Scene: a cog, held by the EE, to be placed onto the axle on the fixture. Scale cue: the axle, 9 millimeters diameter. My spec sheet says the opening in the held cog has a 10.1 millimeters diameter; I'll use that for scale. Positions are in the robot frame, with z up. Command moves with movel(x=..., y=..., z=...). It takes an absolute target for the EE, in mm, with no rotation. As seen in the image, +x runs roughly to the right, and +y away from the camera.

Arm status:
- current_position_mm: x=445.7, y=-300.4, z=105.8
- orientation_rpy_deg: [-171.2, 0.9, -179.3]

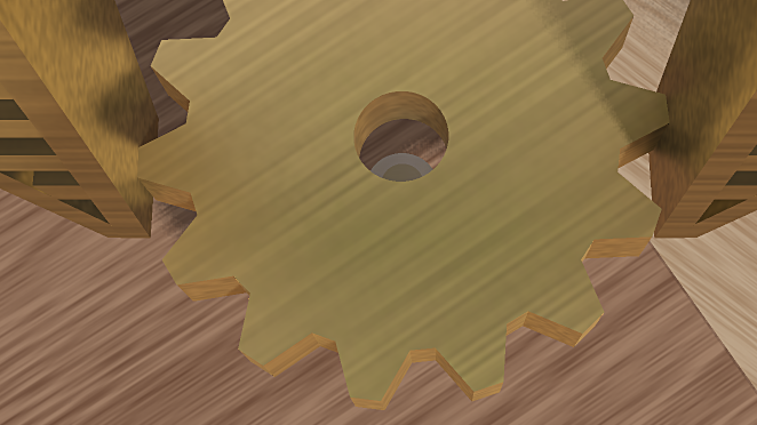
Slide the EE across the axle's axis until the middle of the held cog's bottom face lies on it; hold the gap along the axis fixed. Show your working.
Now at x=445.7, y=-300.4, z=105.8
Move by x=0.0, y=-0.2, z=0.0
x: 445.7 + 0.0 = 445.7
y: -300.4 - 0.2 = -300.6
z: 105.8 + 0.0 = 105.8
So: movel(x=445.7, y=-300.6, z=105.8)
